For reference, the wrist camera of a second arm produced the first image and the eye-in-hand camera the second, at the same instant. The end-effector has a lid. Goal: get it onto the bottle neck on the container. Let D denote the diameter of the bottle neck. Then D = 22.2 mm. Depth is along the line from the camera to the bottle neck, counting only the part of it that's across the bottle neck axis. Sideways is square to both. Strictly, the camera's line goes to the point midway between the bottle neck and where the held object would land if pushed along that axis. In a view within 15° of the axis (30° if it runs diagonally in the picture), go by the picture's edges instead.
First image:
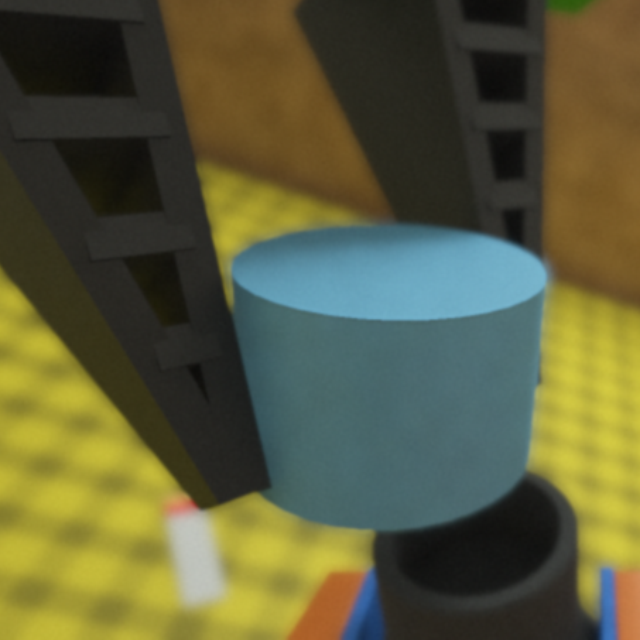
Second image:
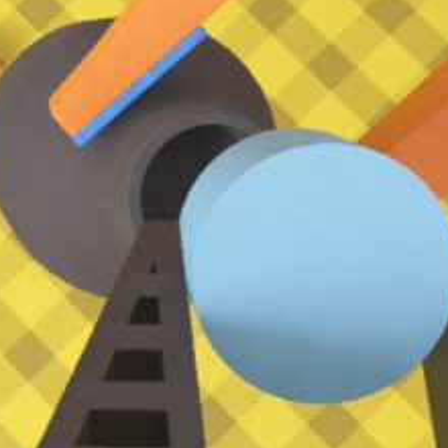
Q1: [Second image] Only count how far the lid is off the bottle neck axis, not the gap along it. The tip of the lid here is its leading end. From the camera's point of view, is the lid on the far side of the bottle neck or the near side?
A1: The far side

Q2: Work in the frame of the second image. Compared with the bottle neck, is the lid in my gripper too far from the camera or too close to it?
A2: It's too far from the camera.

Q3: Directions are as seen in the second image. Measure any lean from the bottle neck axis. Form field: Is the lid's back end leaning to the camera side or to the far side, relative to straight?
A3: The back end leans 8° to the camera side.

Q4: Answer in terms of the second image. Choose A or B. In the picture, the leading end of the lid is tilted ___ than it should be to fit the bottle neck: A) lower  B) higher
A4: B

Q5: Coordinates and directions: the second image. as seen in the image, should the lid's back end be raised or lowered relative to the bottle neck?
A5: it should be raised.
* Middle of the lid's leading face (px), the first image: (393, 445)
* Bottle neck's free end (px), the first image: (476, 527)
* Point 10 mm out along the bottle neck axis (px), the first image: (469, 454)
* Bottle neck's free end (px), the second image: (210, 196)
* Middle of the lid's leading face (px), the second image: (291, 242)
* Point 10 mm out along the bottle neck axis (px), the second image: (234, 207)
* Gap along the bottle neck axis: 12.7 mm
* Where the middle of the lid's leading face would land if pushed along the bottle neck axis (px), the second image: (256, 224)
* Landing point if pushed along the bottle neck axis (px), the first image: (407, 541)
